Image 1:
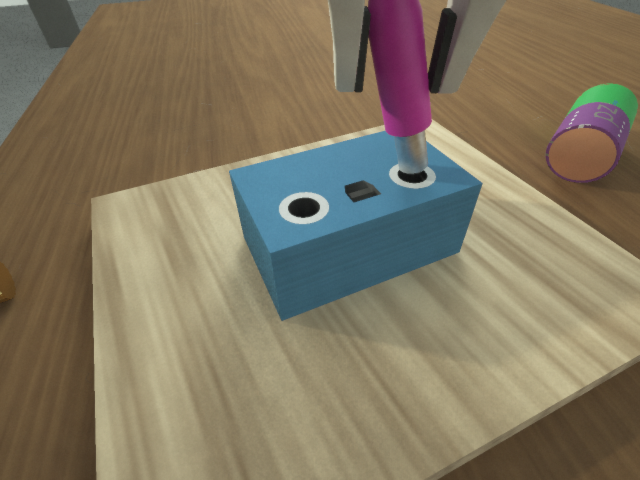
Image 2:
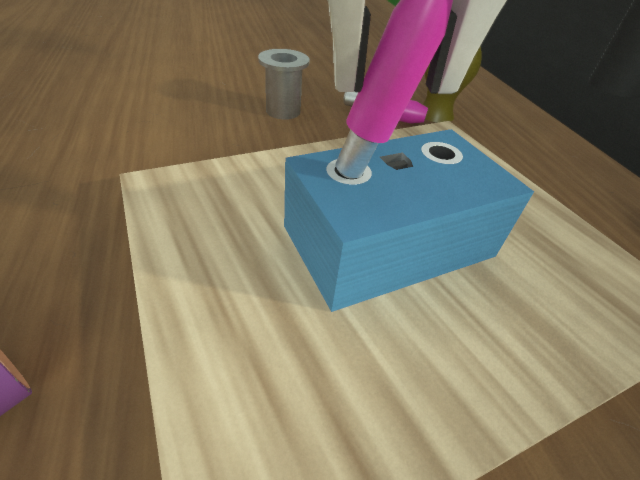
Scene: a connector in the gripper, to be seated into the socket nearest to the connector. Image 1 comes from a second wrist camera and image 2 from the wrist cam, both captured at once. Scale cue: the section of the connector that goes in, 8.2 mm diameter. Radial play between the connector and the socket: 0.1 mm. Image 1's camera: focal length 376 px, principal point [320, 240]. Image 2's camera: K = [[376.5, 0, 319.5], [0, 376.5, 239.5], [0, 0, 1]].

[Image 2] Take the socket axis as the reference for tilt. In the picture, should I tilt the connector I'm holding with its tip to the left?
No
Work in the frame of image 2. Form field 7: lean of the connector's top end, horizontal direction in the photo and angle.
Right, 15°
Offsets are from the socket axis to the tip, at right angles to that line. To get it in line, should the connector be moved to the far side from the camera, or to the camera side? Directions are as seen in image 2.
To the far side from the camera, 2.0 mm.
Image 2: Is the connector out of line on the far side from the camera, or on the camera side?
On the camera side, 2.0 mm.
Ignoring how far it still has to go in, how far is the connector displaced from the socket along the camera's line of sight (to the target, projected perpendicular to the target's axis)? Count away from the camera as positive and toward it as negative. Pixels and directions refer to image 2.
-2.0 mm
